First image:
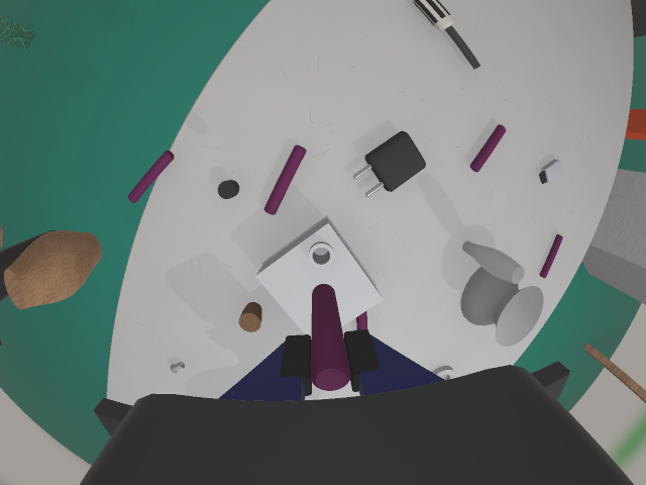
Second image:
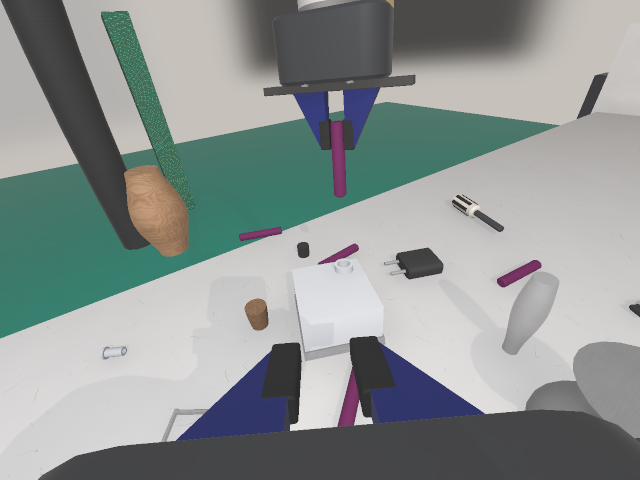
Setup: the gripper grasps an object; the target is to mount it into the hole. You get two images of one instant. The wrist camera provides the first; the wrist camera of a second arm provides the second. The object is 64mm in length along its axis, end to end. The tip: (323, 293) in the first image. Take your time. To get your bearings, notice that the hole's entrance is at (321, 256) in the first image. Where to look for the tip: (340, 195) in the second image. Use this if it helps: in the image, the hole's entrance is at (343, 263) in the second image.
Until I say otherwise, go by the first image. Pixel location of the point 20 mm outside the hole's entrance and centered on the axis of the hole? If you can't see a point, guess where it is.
(322, 263)
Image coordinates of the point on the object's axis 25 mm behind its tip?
(325, 317)
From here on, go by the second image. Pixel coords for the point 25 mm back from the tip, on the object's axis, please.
(339, 168)
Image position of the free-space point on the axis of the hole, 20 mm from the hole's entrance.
(342, 247)
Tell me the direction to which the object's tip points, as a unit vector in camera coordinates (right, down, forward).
[0.08, 0.87, 0.49]
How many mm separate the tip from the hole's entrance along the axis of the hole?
75 mm
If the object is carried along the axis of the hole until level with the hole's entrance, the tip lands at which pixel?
(343, 263)
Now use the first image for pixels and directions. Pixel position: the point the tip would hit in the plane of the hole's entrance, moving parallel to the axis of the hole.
(320, 255)
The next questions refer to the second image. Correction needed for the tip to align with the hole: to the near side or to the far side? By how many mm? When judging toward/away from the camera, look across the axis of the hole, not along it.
1 mm to the near side
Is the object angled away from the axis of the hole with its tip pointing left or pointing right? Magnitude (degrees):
0 degrees
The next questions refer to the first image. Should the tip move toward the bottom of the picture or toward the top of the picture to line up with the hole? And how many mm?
1 mm down
